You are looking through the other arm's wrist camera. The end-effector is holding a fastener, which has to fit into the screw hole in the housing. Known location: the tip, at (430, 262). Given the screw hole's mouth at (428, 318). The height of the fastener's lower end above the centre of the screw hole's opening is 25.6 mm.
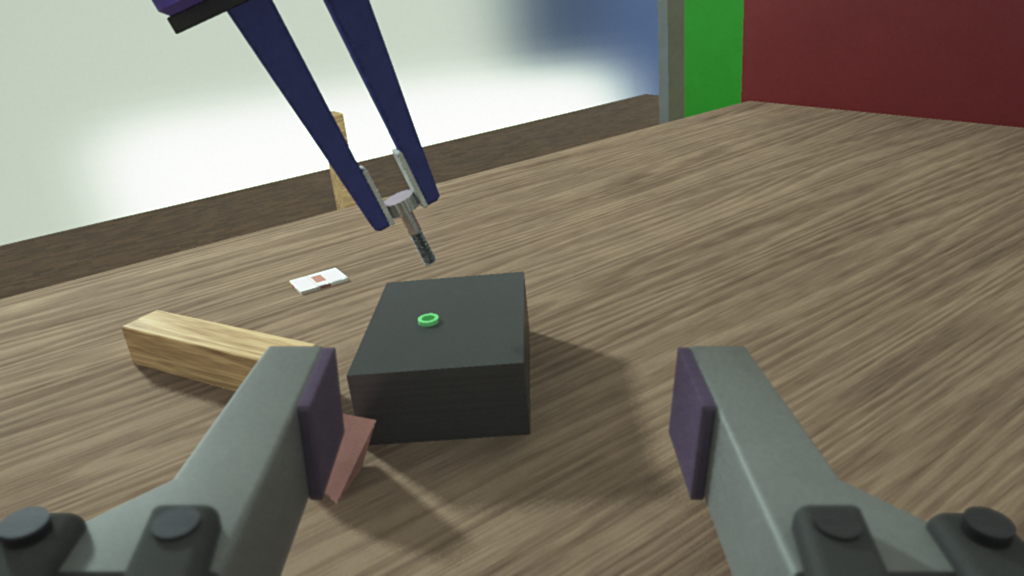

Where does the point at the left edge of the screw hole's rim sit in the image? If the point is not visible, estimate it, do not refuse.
(421, 319)
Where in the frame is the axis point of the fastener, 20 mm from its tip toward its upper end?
(411, 223)
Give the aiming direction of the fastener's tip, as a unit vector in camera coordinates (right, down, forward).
[0.38, 0.81, 0.45]
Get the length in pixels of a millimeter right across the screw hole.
2.2
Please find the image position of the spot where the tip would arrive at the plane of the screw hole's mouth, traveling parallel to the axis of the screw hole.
(438, 314)
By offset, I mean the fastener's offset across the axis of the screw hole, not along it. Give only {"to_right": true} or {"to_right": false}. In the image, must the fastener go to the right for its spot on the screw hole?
{"to_right": false}
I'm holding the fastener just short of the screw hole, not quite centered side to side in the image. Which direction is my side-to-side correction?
Leftward.
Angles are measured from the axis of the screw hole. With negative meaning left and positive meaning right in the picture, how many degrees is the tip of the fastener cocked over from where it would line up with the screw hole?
17.2°
